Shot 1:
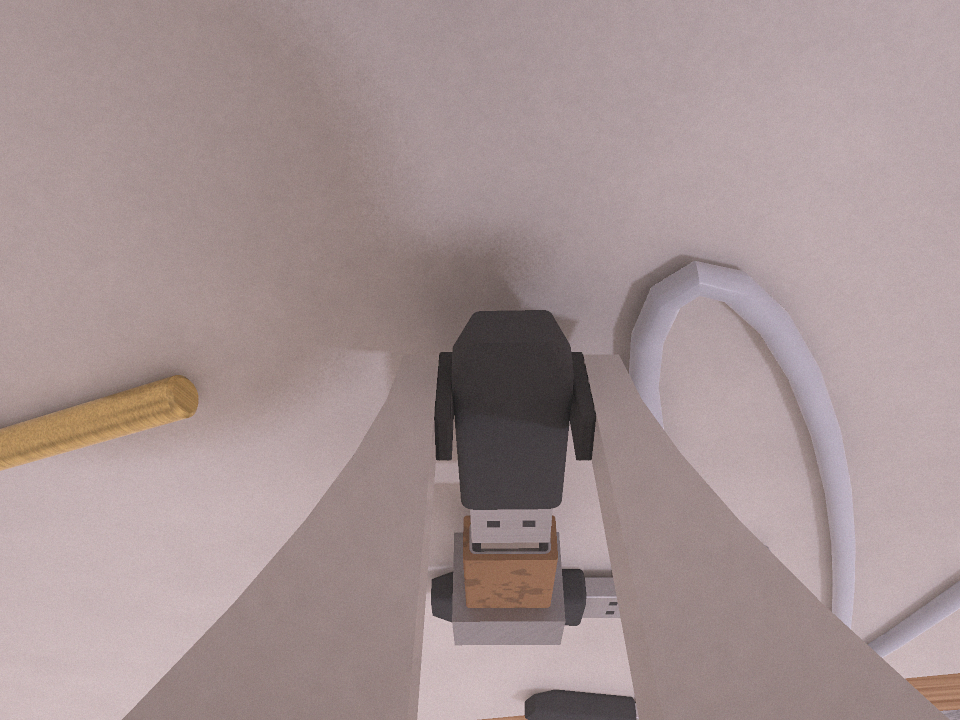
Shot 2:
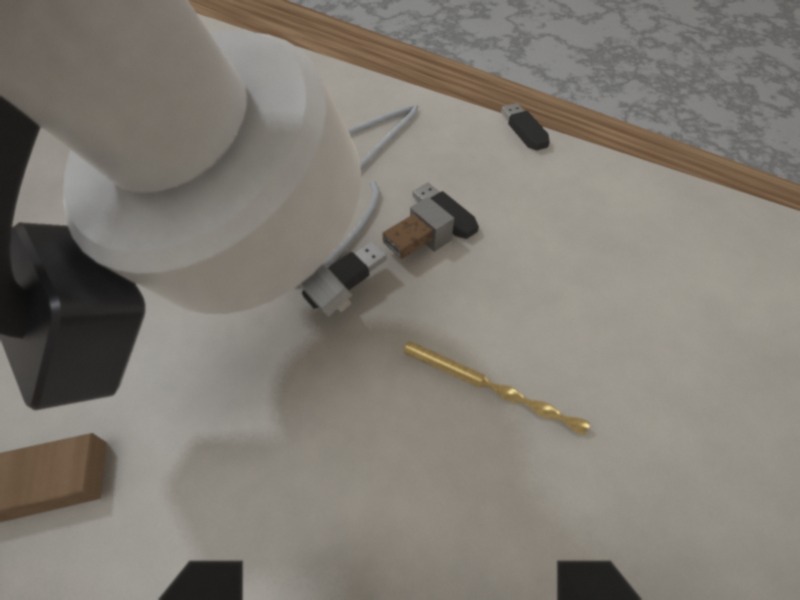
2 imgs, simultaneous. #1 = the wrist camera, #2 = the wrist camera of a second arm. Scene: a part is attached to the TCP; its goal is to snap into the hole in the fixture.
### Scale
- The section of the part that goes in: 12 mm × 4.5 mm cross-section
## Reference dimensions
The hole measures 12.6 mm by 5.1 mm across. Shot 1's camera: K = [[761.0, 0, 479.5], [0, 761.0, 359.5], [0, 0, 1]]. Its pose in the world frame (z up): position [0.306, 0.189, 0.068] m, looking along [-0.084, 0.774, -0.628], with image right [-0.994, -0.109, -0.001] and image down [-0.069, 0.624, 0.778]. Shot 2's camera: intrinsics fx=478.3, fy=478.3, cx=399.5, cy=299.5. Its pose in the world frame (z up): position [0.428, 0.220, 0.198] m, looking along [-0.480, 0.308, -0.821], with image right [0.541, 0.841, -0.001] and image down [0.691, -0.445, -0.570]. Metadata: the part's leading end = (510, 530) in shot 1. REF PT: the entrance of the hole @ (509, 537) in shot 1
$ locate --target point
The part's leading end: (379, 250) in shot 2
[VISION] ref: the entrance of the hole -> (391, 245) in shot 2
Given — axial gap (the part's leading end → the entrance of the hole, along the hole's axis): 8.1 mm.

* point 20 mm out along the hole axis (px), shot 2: (360, 265)
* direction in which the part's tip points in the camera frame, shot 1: [0.02, 0.68, 0.73]
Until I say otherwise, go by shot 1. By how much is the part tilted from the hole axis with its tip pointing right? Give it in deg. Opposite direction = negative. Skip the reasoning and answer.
1
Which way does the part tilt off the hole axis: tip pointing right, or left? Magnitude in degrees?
right, 1°
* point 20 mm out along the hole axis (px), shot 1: (512, 476)
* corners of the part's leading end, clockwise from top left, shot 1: (472, 518), (548, 517), (550, 543), (471, 544)
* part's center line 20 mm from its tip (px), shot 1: (511, 454)
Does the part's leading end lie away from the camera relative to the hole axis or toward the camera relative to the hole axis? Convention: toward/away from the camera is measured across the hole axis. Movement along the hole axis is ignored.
toward
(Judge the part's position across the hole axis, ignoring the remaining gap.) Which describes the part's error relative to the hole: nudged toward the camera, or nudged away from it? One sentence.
It's nudged toward the camera.
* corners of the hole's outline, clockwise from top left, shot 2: (384, 235), (399, 249), (399, 256), (384, 242)
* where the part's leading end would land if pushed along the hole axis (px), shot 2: (392, 242)
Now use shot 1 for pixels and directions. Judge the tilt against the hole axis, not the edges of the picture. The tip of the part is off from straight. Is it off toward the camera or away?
toward
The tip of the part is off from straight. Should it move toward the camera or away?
away
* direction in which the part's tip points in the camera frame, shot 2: [0.76, -0.57, 0.31]
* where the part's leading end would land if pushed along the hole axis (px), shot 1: (509, 553)
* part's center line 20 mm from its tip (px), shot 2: (348, 272)
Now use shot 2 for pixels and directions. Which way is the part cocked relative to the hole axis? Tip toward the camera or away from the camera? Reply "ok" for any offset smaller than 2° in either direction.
toward
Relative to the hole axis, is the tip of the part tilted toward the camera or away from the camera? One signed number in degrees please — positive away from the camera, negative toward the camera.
-3
